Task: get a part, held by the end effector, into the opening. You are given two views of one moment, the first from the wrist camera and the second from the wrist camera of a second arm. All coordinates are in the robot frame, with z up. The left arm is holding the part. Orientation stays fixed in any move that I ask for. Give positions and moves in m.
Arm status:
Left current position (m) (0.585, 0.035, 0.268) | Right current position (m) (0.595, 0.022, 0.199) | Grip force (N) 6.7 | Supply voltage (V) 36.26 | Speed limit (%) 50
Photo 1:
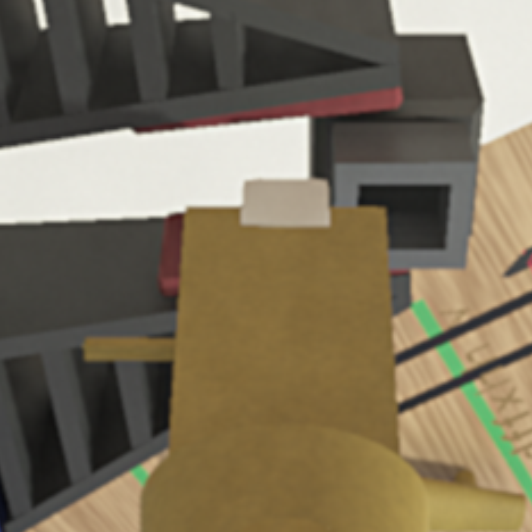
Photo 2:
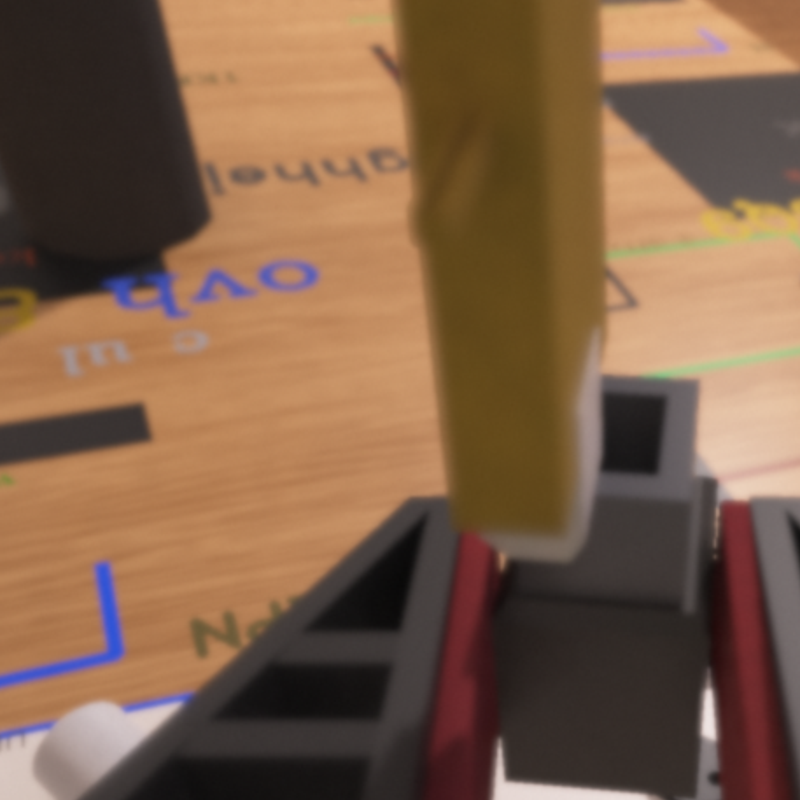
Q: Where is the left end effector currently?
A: (0.585, 0.035, 0.268)
